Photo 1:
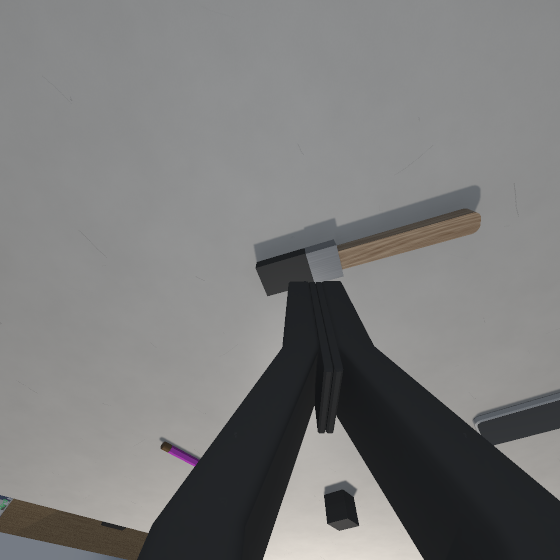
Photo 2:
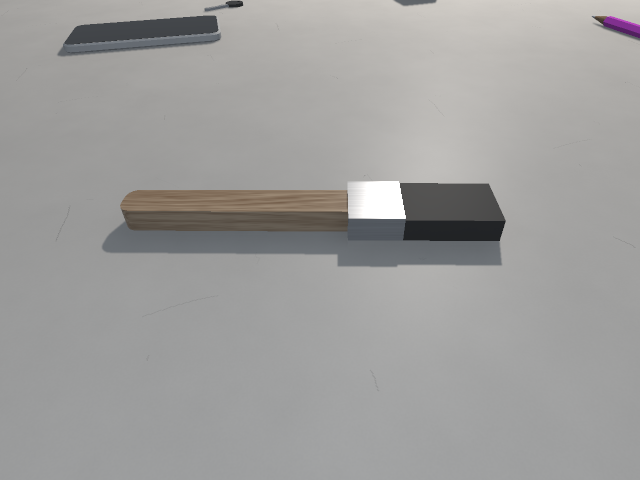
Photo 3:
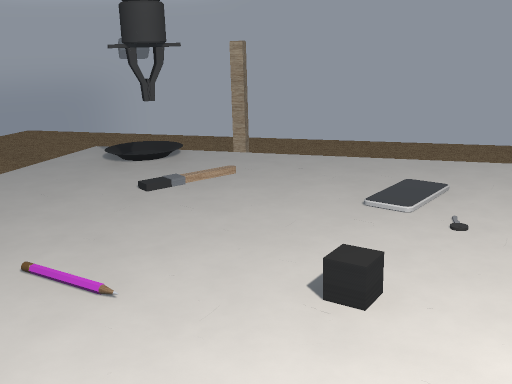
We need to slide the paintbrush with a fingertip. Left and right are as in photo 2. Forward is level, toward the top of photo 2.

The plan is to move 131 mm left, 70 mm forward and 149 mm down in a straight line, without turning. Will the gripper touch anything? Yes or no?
Yes
